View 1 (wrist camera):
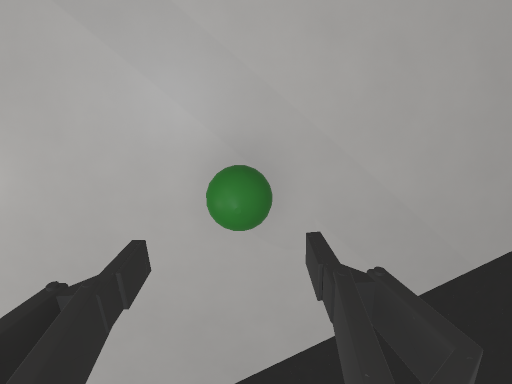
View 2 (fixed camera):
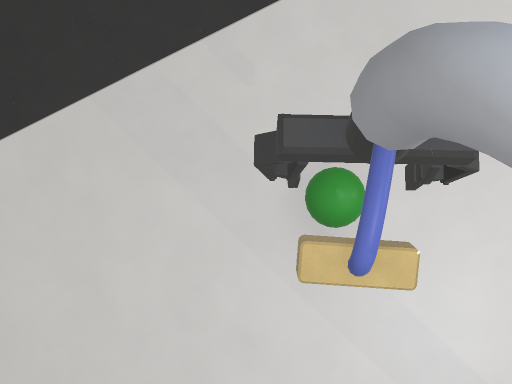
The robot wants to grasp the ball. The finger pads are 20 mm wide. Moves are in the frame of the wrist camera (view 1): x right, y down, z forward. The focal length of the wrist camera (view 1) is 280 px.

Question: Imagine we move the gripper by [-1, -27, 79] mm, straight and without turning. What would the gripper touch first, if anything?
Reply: Nothing
